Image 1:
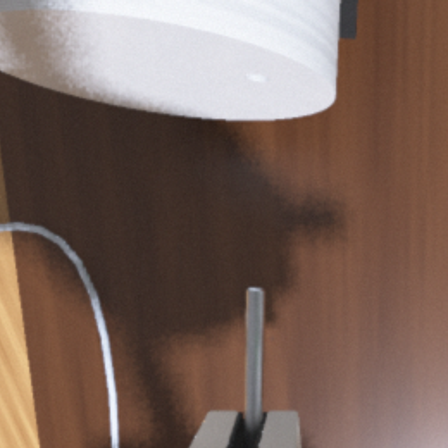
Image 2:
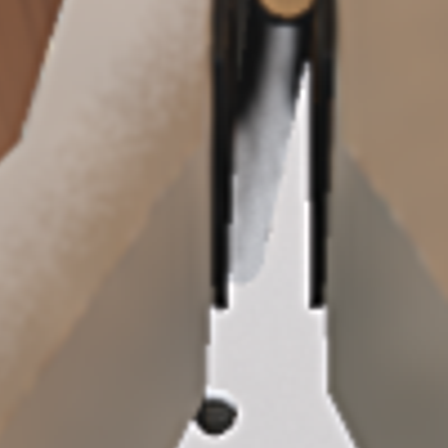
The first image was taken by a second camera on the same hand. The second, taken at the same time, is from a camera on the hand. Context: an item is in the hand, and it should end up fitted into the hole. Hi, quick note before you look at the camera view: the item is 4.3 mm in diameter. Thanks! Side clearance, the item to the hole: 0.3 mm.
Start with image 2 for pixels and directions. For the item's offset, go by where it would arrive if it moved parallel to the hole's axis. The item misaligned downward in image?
No
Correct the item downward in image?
Yes
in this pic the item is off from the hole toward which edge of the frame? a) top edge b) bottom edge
a
